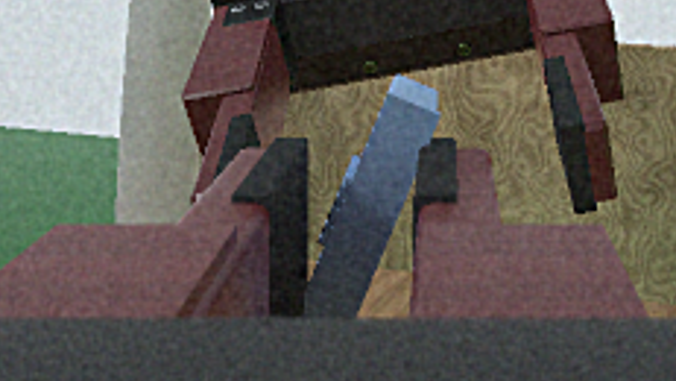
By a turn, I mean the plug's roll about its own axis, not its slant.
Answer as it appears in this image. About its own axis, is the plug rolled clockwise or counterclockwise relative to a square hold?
clockwise
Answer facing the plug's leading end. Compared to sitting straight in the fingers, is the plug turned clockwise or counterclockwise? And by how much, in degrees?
counterclockwise, 23 degrees
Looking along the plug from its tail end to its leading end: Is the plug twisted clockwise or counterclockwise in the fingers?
clockwise
